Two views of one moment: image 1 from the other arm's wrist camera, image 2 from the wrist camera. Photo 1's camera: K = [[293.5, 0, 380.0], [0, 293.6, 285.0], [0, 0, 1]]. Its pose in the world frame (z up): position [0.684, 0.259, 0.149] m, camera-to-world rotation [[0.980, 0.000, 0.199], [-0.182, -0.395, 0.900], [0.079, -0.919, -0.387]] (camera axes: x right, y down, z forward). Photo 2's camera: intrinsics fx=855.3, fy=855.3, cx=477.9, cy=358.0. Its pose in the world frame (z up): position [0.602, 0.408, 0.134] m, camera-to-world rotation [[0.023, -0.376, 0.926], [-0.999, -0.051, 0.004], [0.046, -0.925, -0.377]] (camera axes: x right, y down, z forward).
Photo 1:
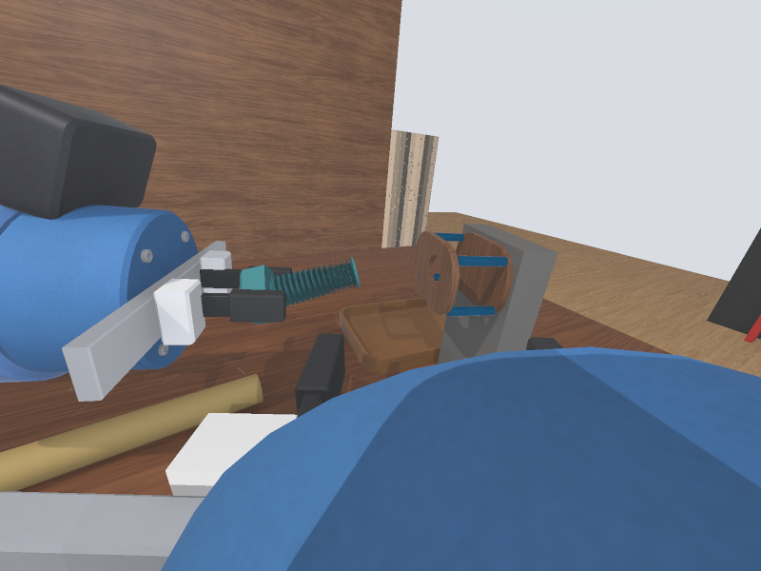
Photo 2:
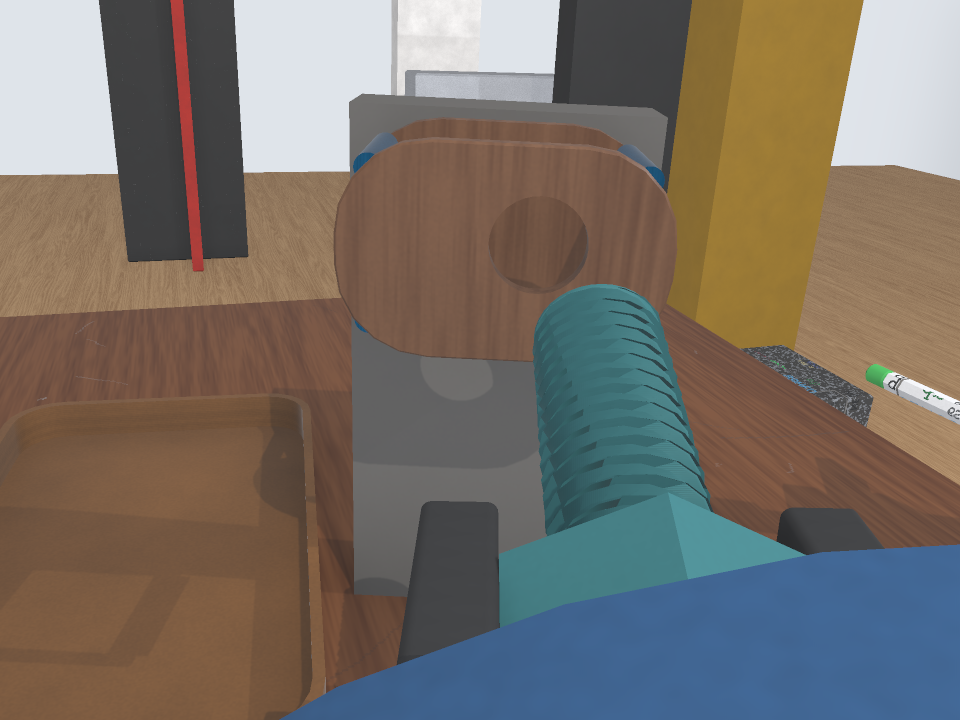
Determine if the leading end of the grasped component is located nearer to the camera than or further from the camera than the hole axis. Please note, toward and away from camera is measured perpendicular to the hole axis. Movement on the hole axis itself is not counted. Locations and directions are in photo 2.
Further
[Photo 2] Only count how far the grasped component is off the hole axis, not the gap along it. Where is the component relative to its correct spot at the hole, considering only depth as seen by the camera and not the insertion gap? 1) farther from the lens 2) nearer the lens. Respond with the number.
1
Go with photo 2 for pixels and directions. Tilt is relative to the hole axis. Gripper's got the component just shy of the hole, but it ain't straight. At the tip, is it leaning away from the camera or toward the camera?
Toward
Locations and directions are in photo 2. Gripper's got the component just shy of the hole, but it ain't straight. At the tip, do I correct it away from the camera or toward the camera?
Away
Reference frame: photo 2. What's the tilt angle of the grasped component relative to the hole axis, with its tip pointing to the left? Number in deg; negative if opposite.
-4
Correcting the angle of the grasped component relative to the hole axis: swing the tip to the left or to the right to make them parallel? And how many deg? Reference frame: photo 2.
Left, 4°
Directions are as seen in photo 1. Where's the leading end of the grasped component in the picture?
(356, 272)
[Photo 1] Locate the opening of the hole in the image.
(433, 269)
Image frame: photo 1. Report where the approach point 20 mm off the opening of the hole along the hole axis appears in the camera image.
(397, 269)
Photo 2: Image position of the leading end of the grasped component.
(596, 335)
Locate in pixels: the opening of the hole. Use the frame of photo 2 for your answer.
(538, 246)
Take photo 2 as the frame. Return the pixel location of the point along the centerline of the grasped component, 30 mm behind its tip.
(628, 519)
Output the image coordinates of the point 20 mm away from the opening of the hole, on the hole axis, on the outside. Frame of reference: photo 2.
(545, 280)
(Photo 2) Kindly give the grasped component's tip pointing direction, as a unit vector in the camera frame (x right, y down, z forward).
[0.01, -0.60, 0.80]
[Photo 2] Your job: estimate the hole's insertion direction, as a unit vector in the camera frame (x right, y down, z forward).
[0.01, -0.38, 0.93]
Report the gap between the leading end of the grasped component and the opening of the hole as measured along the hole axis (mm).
42.3 mm
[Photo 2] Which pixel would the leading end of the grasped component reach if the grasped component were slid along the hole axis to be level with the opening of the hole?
(567, 246)
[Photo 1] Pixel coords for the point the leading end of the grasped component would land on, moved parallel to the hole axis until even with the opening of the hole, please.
(437, 273)
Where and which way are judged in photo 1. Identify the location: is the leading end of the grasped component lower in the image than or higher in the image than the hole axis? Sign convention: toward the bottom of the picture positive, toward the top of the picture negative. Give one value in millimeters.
+1.6
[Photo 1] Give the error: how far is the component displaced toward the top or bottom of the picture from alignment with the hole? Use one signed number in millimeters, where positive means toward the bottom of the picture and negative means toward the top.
+1.6 mm
